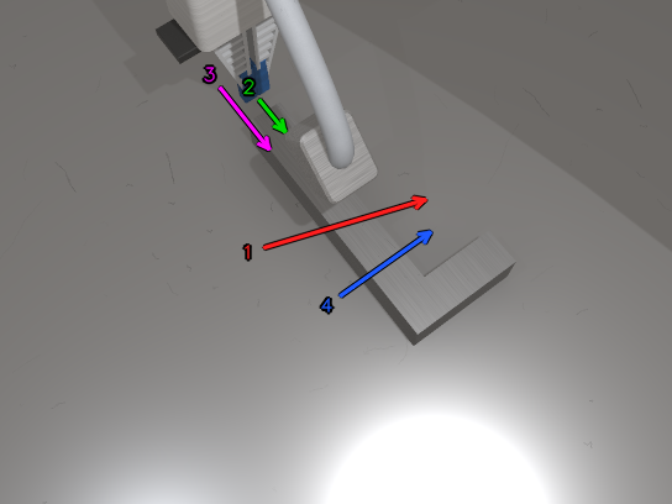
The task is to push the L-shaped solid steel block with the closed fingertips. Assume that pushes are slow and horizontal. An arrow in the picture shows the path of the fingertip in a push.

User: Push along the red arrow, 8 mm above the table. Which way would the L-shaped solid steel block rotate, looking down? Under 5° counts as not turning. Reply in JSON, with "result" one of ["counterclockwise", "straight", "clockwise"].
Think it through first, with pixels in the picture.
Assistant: The push goes from (264, 247) to (424, 199).
In the picture, it goes mostly right.
The center of mass is at (371, 232).
The push's line passes above the center of mass.
Pushing right, above the center of mass, turns it clockwise.
Answer: {"result": "clockwise"}
